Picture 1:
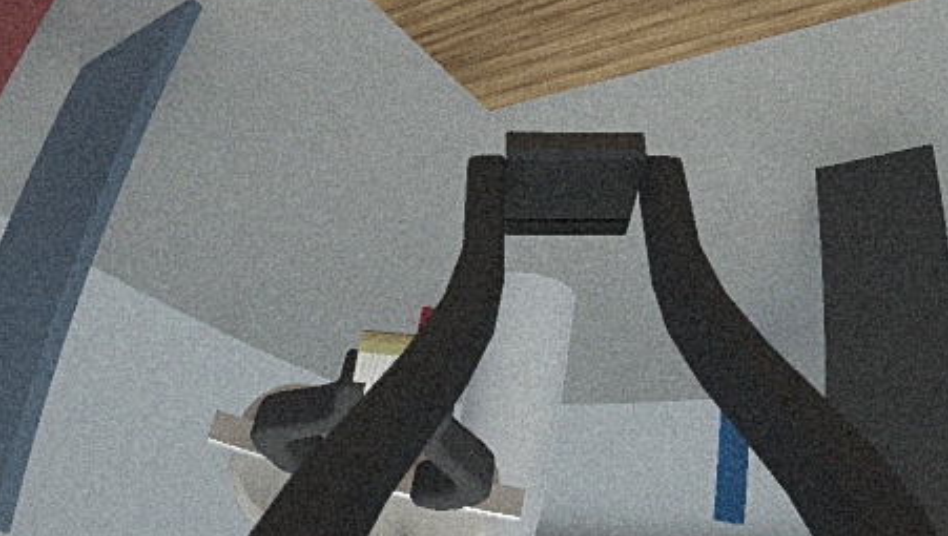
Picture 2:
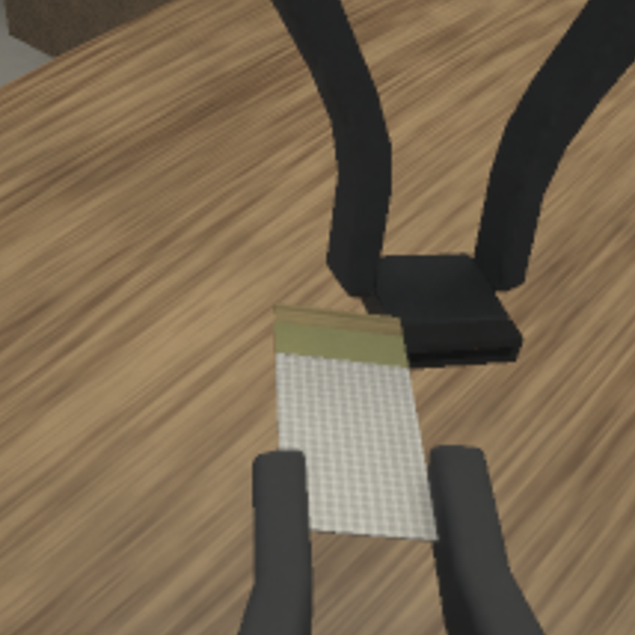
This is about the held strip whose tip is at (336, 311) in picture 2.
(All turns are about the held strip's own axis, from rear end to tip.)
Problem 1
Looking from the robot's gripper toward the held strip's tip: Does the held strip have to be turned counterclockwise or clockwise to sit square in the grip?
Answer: counterclockwise
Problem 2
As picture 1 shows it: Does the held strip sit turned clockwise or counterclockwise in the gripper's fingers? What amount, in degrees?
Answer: counterclockwise, 10 deg
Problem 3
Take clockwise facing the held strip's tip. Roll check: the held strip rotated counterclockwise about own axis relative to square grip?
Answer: yes
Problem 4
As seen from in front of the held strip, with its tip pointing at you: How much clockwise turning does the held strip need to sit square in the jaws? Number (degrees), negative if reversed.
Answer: 10
